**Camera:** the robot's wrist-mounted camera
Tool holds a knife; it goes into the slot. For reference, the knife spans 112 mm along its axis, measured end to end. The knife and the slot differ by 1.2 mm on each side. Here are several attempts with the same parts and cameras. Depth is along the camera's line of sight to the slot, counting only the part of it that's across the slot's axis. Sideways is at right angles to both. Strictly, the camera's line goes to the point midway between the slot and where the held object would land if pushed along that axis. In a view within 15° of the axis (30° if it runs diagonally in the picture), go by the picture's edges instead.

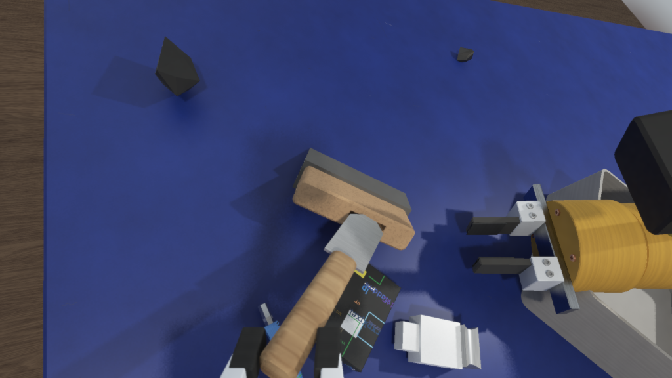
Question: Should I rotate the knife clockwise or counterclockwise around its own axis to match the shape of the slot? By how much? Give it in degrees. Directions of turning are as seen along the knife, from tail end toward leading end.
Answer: clockwise, 2.2°

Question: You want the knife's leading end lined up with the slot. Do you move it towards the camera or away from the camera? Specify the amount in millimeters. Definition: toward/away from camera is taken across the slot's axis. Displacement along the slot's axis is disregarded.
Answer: away, 3 mm

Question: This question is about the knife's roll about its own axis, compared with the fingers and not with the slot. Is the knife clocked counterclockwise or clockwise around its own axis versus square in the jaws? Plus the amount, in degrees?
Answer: clockwise, 22.9°

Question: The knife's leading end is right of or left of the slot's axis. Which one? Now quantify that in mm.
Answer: right, 2 mm

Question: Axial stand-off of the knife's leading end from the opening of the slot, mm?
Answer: 4 mm

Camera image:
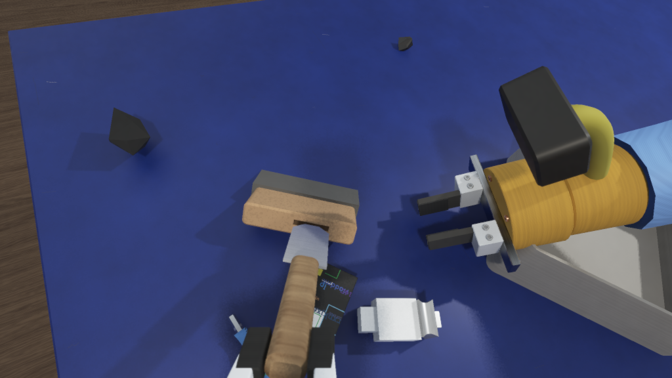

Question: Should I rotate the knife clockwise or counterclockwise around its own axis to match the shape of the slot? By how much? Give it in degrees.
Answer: clockwise, 0.3°

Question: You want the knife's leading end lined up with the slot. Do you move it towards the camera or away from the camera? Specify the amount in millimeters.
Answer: away, 9 mm

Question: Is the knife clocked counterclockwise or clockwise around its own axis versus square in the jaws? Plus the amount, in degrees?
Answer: clockwise, 12.5°

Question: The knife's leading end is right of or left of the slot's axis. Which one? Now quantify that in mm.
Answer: right, 1 mm

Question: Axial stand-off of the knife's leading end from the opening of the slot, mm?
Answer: 18 mm

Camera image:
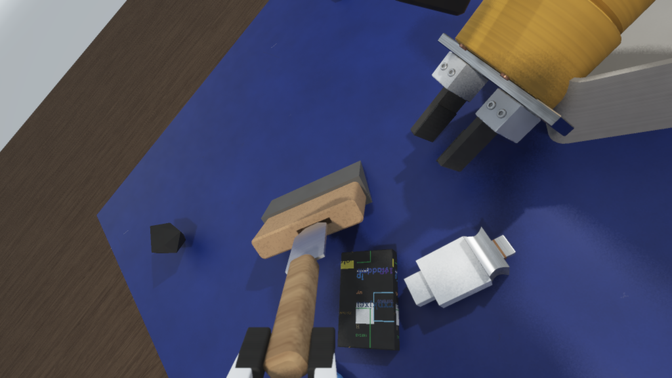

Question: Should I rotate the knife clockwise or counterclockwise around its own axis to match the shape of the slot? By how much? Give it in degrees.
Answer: clockwise, 1.0°

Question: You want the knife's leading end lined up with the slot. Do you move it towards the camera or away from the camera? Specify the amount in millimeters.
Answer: away, 1 mm

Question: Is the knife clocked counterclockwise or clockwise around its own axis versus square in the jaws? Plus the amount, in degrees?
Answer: counterclockwise, 28.1°

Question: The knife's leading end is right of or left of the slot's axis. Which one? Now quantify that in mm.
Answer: left, 2 mm

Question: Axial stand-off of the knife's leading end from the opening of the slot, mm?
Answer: 2 mm

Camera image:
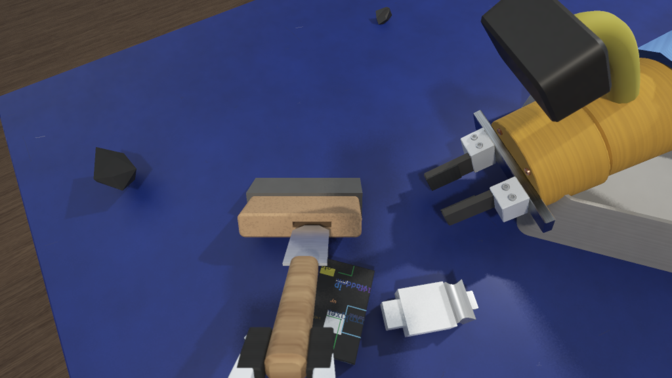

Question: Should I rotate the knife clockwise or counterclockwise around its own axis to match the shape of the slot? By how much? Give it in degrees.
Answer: 0.0°

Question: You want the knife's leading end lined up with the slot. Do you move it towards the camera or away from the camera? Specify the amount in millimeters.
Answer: 0 mm

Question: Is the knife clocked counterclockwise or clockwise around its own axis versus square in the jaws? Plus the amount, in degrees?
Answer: 0.0°

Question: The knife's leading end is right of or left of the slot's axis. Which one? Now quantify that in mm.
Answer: 0 mm

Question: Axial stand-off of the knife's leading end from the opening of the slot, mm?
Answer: 1 mm

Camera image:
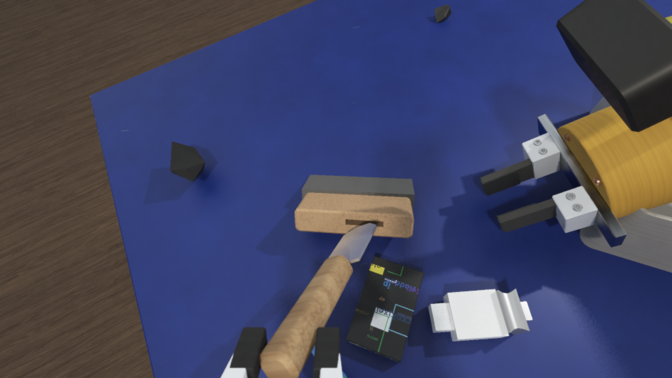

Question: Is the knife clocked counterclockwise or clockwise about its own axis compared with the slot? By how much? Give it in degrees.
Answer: counterclockwise, 28.8°

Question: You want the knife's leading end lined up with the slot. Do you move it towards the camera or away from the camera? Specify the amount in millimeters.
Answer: away, 5 mm

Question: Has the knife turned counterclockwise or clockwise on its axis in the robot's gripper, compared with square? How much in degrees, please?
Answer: counterclockwise, 29.1°

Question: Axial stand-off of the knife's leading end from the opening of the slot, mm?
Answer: 14 mm

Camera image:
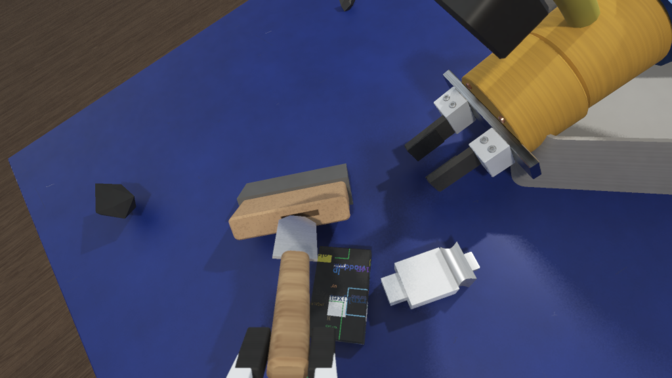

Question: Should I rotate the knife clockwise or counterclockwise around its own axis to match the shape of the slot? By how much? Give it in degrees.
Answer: counterclockwise, 20.4°

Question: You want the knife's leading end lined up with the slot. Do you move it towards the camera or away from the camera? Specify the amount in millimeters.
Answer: away, 3 mm

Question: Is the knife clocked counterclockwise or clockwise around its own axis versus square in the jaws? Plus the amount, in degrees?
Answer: clockwise, 8.9°

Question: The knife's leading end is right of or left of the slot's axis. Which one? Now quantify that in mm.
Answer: left, 1 mm

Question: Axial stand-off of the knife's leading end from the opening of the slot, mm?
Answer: 7 mm

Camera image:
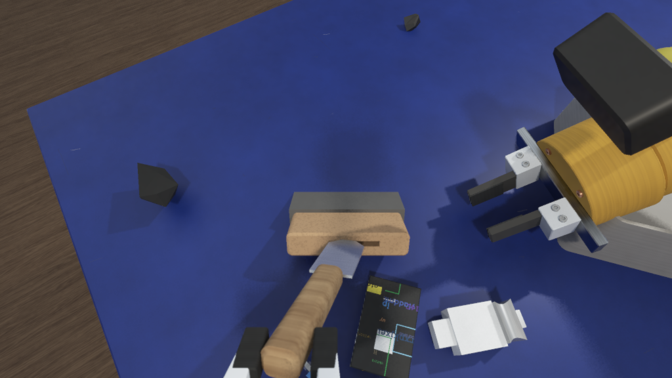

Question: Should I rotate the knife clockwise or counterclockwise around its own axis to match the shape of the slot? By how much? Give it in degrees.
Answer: 0.0°

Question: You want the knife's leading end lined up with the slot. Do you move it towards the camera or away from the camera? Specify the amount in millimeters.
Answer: away, 4 mm

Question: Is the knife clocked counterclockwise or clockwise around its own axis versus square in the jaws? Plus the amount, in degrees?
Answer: clockwise, 0.9°

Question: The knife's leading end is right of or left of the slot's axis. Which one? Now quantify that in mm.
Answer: left, 7 mm

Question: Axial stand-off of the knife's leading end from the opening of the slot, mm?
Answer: 1 mm

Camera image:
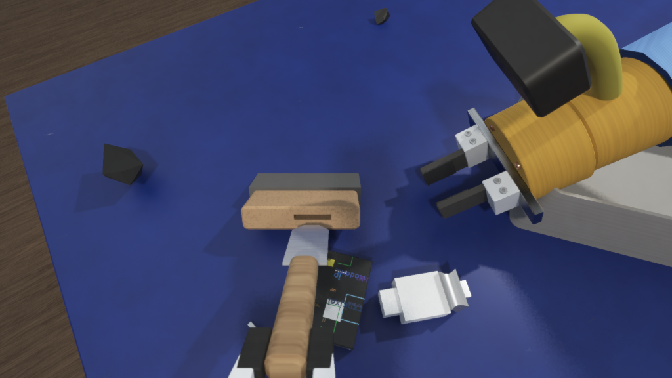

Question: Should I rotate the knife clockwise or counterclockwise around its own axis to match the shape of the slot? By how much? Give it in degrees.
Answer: 0.0°

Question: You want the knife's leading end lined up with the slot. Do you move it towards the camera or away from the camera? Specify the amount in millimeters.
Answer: 0 mm

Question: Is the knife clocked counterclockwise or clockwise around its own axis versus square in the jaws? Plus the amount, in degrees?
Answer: 0.0°

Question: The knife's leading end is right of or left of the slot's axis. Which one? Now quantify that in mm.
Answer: 0 mm

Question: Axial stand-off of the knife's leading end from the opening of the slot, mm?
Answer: 12 mm
